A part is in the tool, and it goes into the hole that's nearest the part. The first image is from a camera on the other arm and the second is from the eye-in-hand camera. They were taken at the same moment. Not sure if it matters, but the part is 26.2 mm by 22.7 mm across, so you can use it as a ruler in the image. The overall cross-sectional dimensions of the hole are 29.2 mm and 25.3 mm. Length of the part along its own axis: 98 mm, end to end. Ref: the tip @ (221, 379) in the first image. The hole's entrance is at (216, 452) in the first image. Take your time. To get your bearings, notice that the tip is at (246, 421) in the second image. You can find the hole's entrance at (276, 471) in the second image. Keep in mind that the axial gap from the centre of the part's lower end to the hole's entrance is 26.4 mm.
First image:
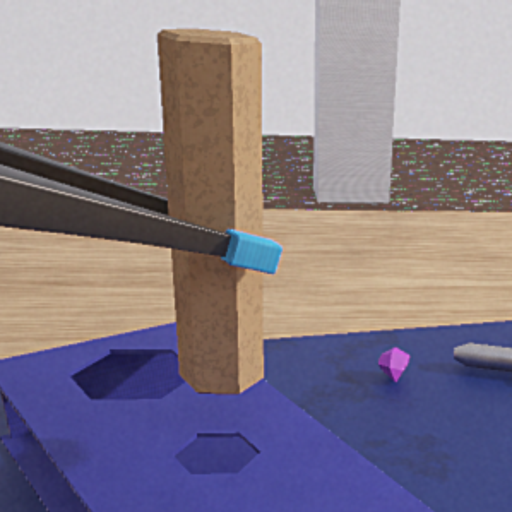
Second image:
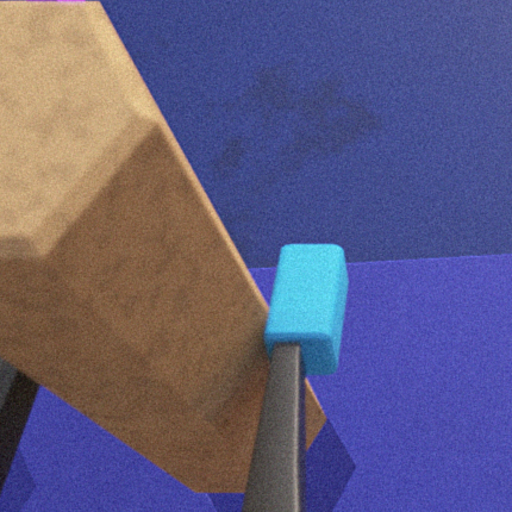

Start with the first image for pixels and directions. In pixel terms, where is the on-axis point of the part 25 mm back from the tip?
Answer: (219, 305)
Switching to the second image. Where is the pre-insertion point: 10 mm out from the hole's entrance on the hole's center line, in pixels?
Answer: (266, 461)
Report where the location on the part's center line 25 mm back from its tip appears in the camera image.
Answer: (210, 378)
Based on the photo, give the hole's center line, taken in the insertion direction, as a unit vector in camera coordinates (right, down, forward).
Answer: [0.00, 0.44, 0.90]
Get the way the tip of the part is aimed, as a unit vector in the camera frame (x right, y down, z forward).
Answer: [0.00, 0.46, 0.89]
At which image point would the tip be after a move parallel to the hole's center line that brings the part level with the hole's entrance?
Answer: (277, 452)
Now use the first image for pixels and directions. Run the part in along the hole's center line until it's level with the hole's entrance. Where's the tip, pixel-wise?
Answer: (226, 449)
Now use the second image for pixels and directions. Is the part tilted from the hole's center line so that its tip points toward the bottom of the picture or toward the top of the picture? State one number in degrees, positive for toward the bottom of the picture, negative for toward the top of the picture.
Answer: 1
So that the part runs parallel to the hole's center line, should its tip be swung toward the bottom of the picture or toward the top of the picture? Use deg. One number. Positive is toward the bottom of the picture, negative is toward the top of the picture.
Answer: -1
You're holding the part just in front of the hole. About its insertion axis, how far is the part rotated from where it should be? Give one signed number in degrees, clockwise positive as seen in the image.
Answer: +3°
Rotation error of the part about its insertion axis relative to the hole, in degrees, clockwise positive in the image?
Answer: +3
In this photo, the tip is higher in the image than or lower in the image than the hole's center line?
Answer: higher
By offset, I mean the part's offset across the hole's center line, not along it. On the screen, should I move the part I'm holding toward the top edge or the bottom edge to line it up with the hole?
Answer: bottom
